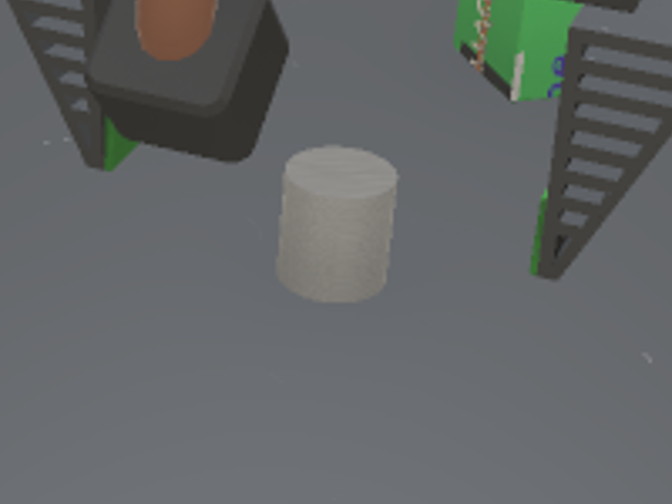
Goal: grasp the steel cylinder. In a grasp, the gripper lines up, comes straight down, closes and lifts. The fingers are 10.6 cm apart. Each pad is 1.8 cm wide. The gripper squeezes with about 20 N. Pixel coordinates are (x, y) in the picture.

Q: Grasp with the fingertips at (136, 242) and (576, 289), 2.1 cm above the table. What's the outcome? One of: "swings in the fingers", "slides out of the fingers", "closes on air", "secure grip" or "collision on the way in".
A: closes on air
